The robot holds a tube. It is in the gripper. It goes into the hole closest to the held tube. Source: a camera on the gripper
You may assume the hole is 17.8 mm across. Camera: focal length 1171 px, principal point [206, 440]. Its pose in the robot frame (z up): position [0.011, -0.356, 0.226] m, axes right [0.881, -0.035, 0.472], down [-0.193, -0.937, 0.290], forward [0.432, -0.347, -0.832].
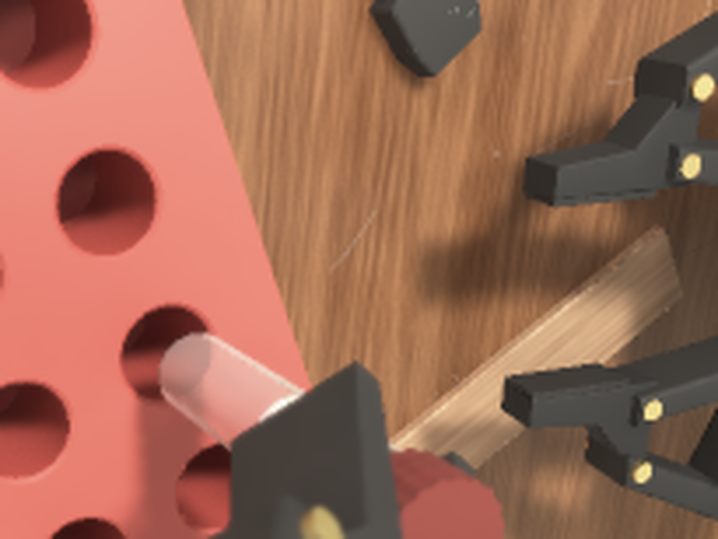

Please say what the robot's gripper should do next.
It's lined up and straight, so push it straight in.

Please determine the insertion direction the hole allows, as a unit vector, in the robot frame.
[0.07, 0.03, -1.00]

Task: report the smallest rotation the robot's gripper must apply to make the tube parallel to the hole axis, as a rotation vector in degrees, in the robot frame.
[0, 0, 0]

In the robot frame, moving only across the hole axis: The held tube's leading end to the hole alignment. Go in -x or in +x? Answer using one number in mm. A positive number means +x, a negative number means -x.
-0.1
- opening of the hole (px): [169, 355]
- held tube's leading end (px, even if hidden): [194, 371]
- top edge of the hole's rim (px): [168, 307]
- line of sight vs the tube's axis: 29°
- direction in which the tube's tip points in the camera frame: [-0.41, -0.33, 0.85]
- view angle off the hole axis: 28°
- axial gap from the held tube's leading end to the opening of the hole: 11.1 mm
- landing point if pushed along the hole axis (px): [169, 353]
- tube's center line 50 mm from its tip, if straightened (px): [341, 473]
